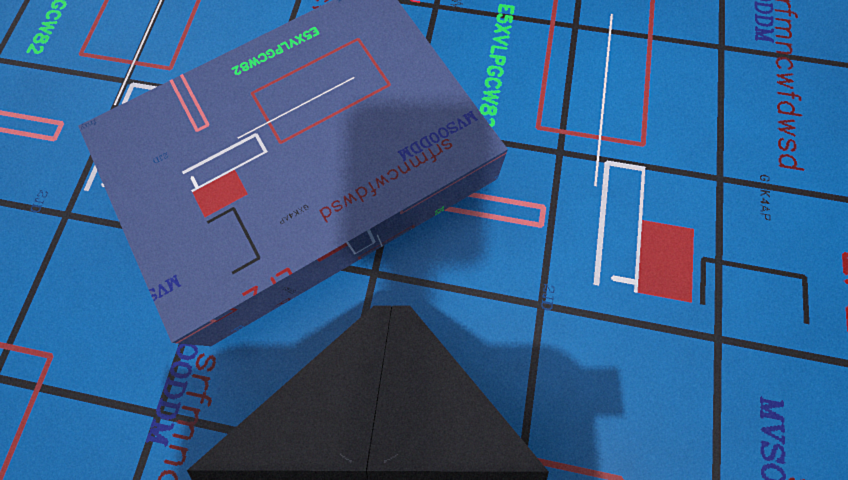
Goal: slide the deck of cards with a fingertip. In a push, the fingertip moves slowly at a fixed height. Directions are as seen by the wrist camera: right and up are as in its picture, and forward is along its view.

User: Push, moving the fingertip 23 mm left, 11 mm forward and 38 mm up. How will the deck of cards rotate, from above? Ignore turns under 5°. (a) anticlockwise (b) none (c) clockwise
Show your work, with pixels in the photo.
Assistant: The push goes from (393, 318) to (311, 174).
In the photo, it goes mostly up.
The center of mass is at (299, 153). Projected to the push's height, it's at (295, 147).
The push's line passes through the center of mass.
Pushing up, through the center of mass, slides it with almost no turn.
Answer: b
